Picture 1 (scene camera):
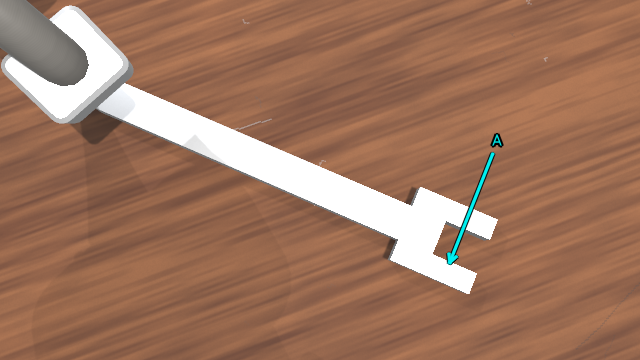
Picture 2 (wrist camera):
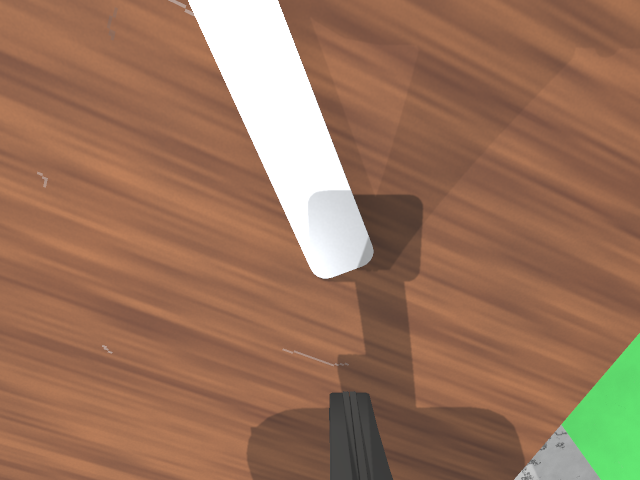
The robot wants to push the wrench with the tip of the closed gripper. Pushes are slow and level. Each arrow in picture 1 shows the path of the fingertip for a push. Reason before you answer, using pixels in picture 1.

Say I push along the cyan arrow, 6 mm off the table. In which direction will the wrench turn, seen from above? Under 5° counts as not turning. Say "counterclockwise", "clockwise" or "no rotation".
Center of mass: (301, 179)
Path: (492, 153) to (449, 262)
Looking along the push, its line passes 90 mm left of the center of mass.
Pushing on the left turns it clockwise.
Answer: clockwise
